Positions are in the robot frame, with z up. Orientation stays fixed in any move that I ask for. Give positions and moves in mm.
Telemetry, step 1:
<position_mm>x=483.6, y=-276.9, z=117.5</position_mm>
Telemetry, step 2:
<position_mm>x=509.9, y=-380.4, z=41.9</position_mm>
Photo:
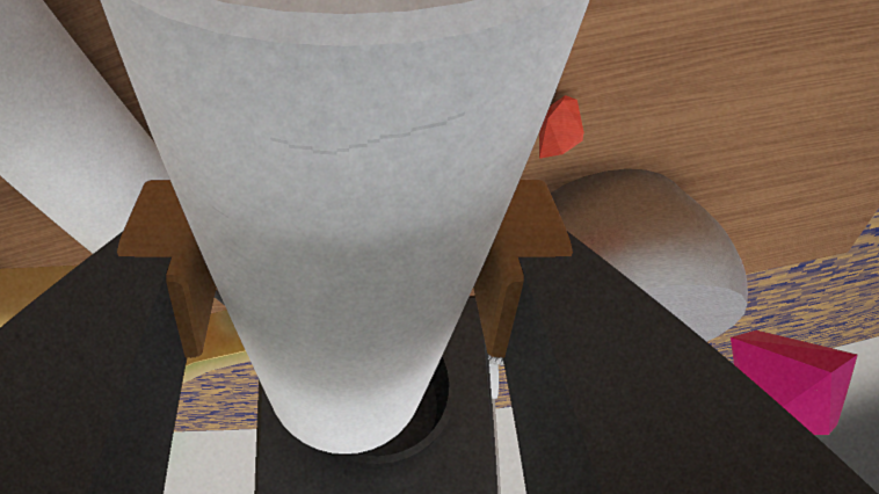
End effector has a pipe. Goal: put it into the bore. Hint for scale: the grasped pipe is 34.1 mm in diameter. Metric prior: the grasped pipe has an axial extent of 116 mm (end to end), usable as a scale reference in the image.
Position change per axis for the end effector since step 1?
x=26.3, y=-103.5, z=-75.6
